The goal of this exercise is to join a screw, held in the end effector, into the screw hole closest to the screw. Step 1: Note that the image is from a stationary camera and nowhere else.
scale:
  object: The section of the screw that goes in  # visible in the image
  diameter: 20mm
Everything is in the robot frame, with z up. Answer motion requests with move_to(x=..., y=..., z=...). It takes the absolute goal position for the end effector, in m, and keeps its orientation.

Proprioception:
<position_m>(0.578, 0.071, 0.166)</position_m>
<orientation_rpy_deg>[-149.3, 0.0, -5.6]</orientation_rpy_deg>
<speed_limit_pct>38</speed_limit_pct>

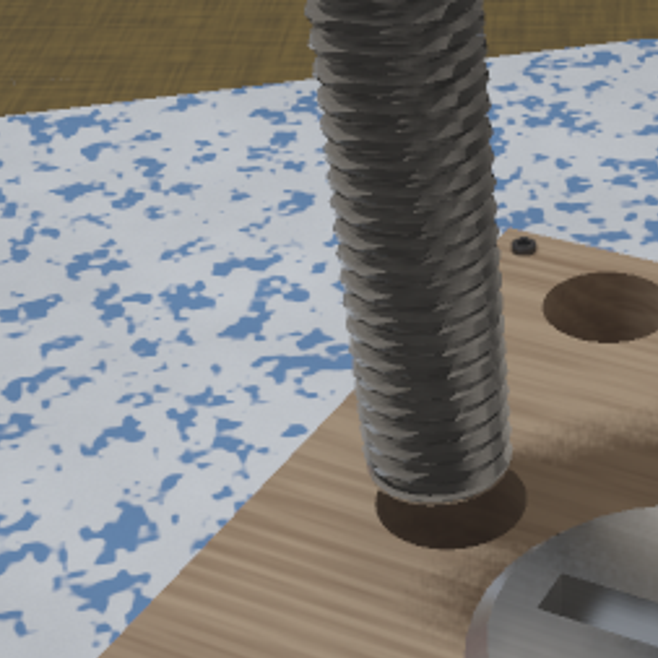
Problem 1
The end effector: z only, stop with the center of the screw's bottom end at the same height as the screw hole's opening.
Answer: move_to(x=0.578, y=0.071, z=0.162)
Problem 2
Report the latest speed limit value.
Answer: 38%
